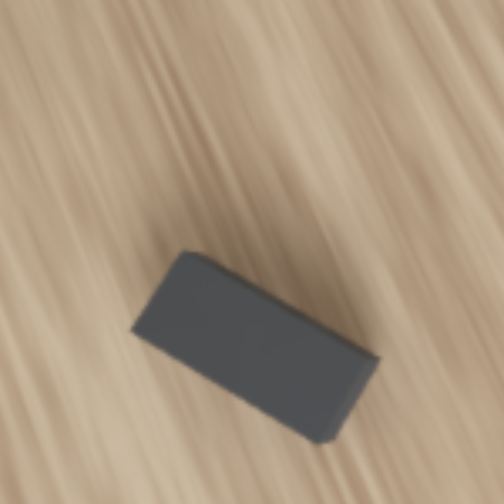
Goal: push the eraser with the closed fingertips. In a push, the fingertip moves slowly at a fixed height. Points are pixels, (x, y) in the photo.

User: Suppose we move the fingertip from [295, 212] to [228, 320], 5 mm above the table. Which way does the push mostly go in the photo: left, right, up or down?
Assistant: down

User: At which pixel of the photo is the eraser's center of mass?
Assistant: [257, 345]

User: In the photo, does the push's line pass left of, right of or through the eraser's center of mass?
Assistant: Left of it

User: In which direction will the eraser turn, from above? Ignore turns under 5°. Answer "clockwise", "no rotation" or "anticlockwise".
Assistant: anticlockwise
